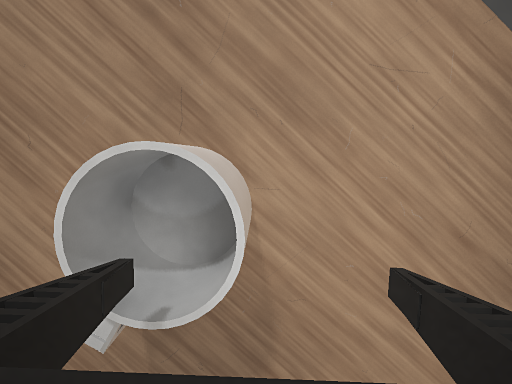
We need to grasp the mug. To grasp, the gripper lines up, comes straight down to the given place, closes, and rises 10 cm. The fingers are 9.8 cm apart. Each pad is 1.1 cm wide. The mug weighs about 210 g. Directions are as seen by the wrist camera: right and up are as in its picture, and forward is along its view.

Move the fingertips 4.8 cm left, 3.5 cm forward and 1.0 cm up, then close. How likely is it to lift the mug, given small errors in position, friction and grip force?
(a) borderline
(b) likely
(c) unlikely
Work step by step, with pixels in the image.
Open fingertips: [64, 234] and [262, 240]
Their height above the table: 5.9 cm
Way in: clear.
The fingers overlap it by 2.0 cm from their tips.
Width at the pads: 8.2 cm
Once gripped, the pads press on it about 5° from head-on.
Weight: about 210 g
Center of mass: [172, 226], 0.4 cm horizontally from the middle of where it's gripped
The pads can hold that.
Answer: b
